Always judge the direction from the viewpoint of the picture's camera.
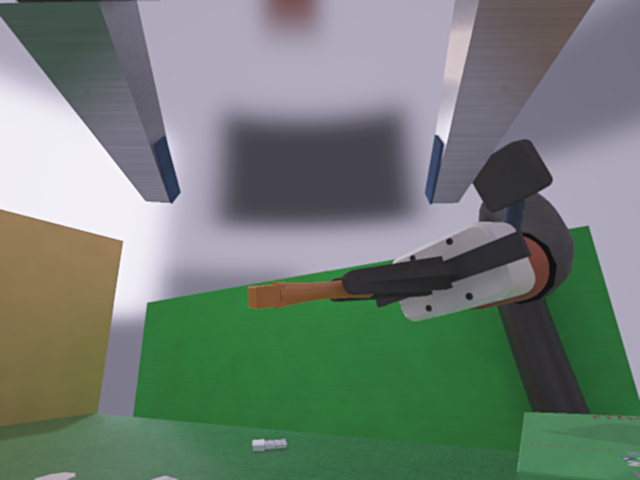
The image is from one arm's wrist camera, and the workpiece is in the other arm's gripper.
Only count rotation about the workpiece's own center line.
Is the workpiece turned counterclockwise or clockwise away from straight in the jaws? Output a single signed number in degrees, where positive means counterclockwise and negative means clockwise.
-16
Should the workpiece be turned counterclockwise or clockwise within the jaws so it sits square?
counterclockwise
